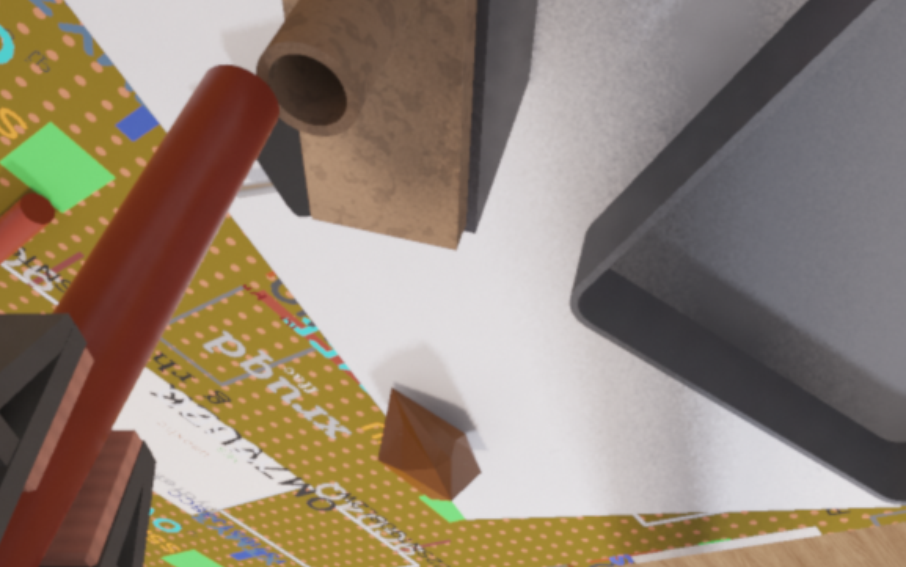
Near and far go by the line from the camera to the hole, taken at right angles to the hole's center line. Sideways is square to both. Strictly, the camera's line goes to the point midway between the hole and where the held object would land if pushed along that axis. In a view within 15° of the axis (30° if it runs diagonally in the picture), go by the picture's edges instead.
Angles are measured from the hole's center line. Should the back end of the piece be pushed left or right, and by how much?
Left, 2°

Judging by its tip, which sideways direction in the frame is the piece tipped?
Left

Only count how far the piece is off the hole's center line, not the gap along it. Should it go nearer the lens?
Yes

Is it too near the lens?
No

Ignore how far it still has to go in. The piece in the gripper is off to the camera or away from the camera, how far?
Away from the camera, 7.2 mm.

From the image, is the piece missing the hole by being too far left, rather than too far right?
Yes

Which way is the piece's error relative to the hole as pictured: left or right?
Left
